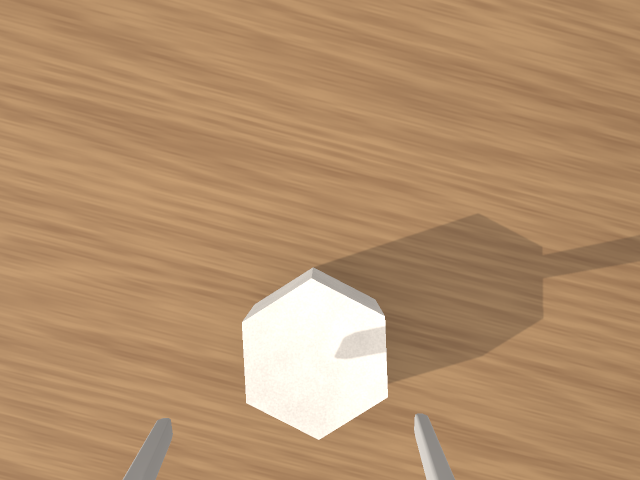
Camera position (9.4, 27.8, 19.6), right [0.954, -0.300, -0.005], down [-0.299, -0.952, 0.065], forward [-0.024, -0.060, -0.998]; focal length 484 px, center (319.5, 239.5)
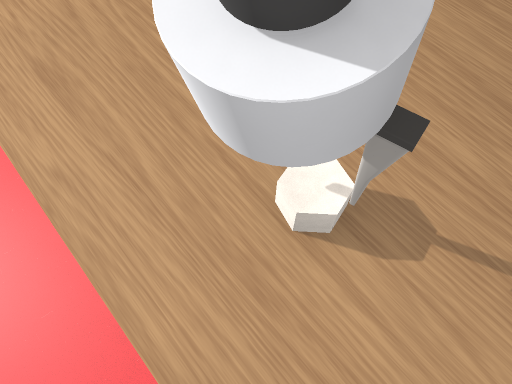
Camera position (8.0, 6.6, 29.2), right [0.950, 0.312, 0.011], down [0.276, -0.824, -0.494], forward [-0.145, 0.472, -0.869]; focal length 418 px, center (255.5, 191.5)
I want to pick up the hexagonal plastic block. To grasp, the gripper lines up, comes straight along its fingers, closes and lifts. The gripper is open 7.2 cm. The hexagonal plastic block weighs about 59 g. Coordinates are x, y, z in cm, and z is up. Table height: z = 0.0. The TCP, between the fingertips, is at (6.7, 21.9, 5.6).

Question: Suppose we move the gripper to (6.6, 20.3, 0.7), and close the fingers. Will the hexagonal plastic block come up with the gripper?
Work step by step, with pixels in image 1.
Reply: Open fingertips: (222, 409) and (402, 406)
Their height above the table: 0.7 cm
Way in: clear.
The fingers overlap it by 1.9 cm from their tips.
They only catch its edge, so the first finger pushes it aside.
Answer: No.
